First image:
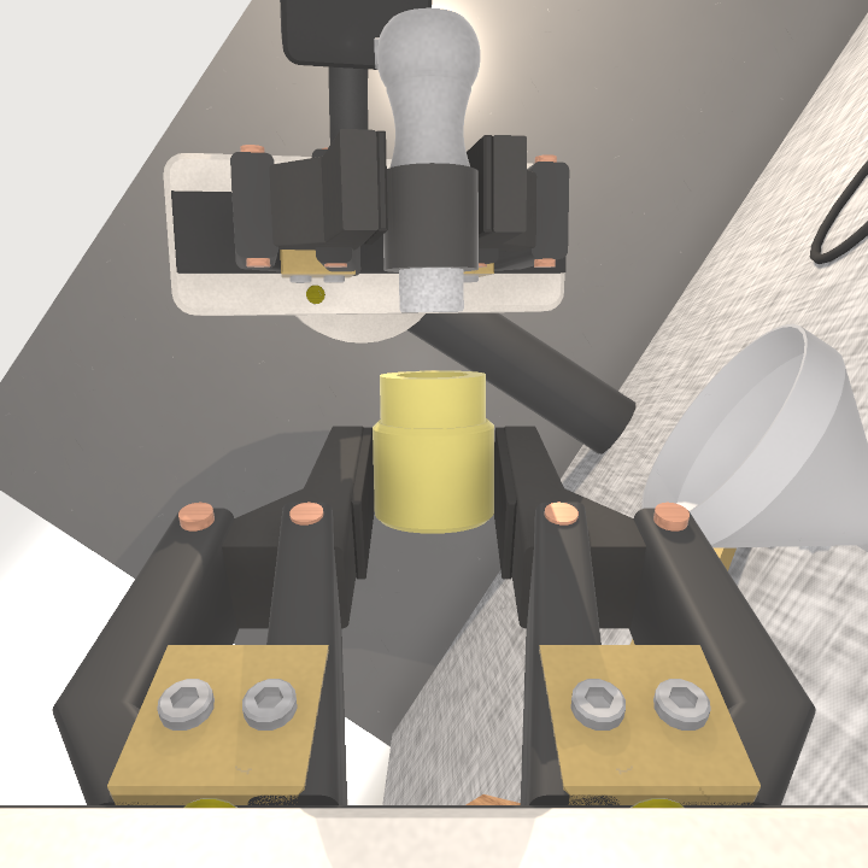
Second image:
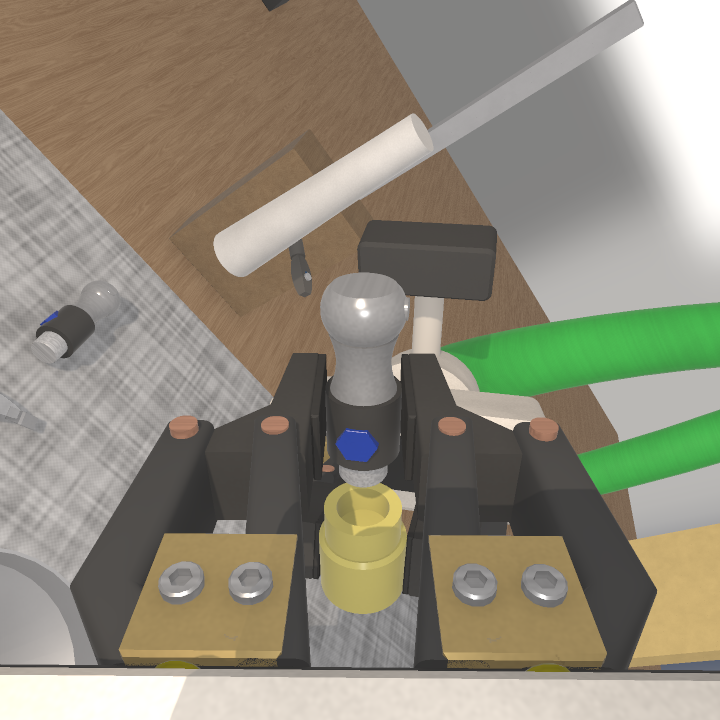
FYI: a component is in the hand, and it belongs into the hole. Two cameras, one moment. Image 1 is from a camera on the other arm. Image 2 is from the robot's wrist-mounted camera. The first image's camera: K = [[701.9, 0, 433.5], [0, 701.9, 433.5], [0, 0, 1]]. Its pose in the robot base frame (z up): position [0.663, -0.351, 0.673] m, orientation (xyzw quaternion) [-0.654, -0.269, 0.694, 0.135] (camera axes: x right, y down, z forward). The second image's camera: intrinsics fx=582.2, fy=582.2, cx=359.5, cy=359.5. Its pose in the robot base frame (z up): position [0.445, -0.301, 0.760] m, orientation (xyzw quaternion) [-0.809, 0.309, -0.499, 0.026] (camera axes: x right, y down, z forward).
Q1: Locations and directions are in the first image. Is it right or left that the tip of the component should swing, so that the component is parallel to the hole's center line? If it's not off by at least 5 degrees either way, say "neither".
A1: neither
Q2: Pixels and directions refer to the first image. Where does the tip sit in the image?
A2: (431, 312)
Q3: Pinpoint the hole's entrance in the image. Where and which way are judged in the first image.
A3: (432, 374)
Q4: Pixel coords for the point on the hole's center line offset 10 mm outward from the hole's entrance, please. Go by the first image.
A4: (431, 316)
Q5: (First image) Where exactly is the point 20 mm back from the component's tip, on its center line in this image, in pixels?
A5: (430, 190)
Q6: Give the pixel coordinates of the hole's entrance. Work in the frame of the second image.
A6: (363, 506)
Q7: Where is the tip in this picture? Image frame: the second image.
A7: (363, 471)
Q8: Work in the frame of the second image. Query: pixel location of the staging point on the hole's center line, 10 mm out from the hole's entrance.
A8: (363, 474)
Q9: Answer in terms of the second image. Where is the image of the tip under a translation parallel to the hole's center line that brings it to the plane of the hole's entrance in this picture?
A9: (363, 506)
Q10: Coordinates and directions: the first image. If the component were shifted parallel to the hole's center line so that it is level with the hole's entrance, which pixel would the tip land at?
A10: (432, 374)
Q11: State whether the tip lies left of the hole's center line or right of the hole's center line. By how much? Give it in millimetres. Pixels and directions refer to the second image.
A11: 0.0 mm
